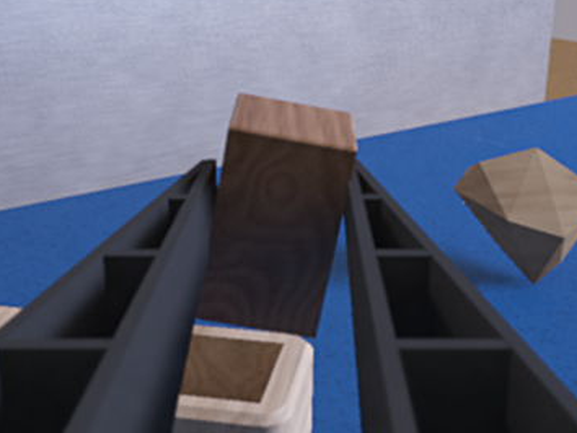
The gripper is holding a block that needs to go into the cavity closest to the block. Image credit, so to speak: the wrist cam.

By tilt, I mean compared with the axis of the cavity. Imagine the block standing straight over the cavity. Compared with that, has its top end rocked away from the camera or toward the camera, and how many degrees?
Toward the camera, 4 degrees.
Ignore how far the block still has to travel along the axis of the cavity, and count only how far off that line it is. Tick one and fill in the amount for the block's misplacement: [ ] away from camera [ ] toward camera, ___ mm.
Away from camera, 3.4 mm
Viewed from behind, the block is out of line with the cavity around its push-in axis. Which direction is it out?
Counterclockwise
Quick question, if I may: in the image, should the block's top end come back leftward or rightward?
It should come back 9° leftward.
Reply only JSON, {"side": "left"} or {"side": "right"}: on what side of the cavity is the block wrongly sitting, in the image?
{"side": "right"}
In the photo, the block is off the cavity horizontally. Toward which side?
The right side
